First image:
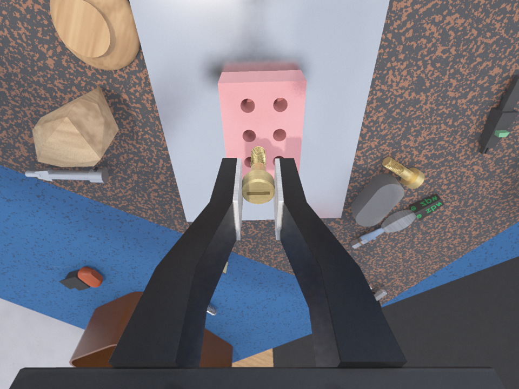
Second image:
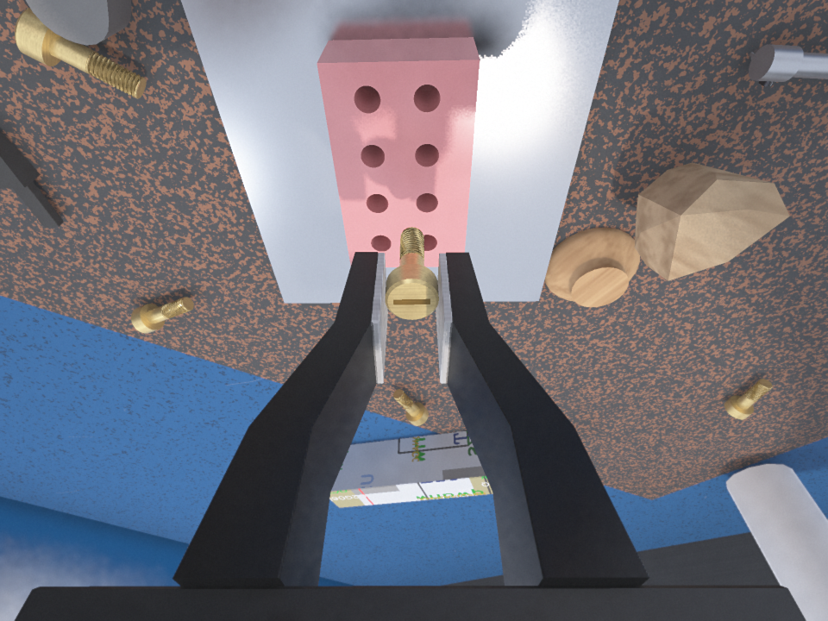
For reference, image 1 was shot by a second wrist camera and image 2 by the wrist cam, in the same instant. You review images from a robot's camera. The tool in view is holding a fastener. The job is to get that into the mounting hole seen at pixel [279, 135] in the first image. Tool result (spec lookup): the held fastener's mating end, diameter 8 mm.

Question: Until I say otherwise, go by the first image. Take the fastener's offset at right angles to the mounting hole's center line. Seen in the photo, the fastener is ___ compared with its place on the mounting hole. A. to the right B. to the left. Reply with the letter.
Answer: B

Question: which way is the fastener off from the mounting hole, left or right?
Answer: left

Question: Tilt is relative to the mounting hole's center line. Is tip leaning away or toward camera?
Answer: toward

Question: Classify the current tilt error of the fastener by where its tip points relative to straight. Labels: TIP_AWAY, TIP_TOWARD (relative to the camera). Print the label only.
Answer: TIP_TOWARD
